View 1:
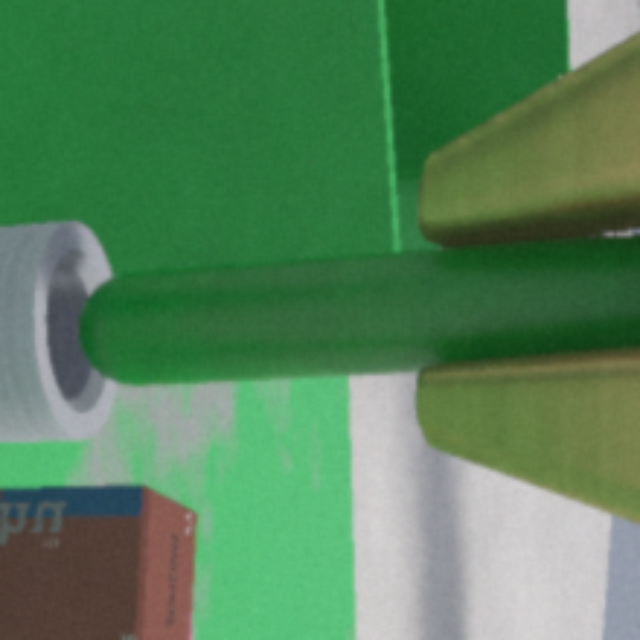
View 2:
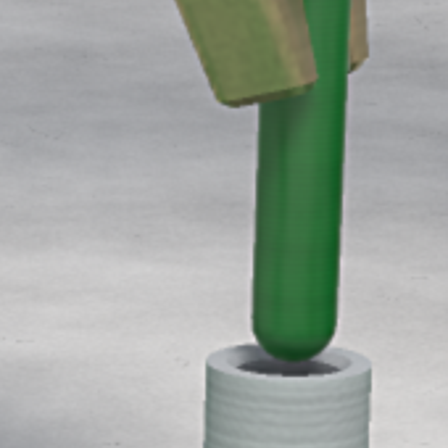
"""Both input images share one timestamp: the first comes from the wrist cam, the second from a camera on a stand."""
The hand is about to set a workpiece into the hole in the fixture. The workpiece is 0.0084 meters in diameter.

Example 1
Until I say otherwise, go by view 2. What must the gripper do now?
It's lined up and straight, so slide it straight in.
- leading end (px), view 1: [83, 332]
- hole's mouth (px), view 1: [79, 331]
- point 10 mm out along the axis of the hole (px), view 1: [206, 323]
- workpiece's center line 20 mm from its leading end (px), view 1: [344, 316]
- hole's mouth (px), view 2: [288, 361]
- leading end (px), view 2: [292, 360]
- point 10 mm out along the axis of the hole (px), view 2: [292, 262]
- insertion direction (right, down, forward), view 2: [0.02, 0.96, 0.29]
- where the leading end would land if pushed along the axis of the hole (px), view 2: [292, 362]
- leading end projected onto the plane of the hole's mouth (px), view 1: [81, 332]
